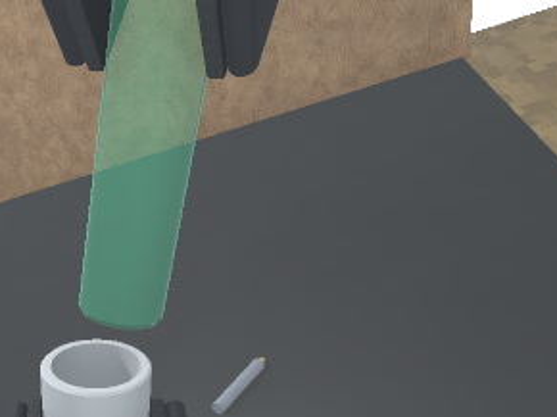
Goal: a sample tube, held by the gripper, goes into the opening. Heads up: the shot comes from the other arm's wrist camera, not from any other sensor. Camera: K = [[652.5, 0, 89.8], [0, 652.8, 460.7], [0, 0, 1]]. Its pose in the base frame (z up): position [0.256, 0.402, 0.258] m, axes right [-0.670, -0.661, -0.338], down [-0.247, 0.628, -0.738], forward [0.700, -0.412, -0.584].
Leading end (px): (120, 314)
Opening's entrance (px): (95, 364)
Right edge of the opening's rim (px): (140, 364)
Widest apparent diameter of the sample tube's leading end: 76 px
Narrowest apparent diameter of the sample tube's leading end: 27 px
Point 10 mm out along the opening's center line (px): (95, 308)
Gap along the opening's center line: 6.0 mm
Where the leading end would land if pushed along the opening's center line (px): (119, 346)
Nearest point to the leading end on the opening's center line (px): (95, 331)
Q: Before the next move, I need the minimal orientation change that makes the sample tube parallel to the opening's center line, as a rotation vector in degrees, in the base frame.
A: [-8, 2, -1]
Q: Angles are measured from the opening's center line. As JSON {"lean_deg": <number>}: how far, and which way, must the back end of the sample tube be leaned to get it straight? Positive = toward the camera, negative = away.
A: {"lean_deg": 5}
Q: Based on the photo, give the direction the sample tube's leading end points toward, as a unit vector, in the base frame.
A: [0.26, 0.37, -0.89]
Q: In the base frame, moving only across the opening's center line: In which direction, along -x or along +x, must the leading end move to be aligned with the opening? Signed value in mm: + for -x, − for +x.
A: 1.6
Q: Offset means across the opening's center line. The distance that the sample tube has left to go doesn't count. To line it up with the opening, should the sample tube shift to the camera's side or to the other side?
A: the camera's side
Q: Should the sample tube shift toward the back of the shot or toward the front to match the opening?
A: Toward the front
